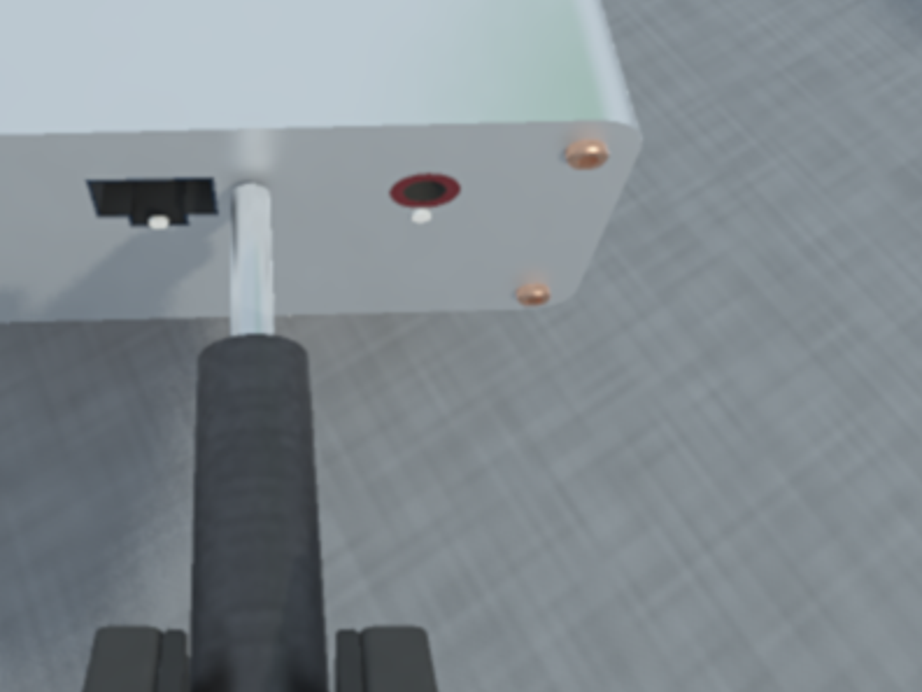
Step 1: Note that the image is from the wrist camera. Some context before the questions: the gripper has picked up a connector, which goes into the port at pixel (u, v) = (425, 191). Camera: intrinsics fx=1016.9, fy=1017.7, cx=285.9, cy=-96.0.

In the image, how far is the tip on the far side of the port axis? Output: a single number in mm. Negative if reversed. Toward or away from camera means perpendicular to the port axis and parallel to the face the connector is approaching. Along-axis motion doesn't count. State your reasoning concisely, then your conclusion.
Tip at [249, 190], port at [425, 191]
Gap along the axis ≈ 0.3 mm
Pushed straight in, it lands at [249, 188]
Its miss has a component of 11.9 px towards the camera
Scale that way ≈ 4.76 px/mm
Offset = 11.9 / 4.76 = 2.5 mm
Answer: -2.5
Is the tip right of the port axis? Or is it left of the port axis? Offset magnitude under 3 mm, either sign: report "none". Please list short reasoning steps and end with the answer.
Tip at [249, 190], port at [425, 191]
Gap along the axis ≈ 0.3 mm
Pushed straight in, it lands at [249, 188]
Its miss has a component of 174.6 px left
Scale that way ≈ 9.62 px/mm
Offset = 174.6 / 9.62 = 18.1 mm
Answer: Left
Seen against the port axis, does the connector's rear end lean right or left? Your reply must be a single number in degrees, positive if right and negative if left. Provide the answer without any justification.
+2
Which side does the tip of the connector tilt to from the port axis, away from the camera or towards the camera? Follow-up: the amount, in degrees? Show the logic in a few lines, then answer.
If it were straight, the connector would be seen about 61° from end-on
It's seen about 55° from end-on
Its rear end leans 61 - 55 = 6° towards the camera, so its tip points away from the camera
Answer: Away, 6°
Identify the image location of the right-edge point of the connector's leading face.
[263, 189]
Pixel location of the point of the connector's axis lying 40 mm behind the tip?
[258, 658]
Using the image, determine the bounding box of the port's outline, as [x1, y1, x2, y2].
[403, 180, 446, 201]
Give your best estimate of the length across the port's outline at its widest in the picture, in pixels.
44 px
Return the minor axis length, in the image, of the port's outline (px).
21 px
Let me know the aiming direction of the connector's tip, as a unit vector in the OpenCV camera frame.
[-0.04, -0.63, 0.77]
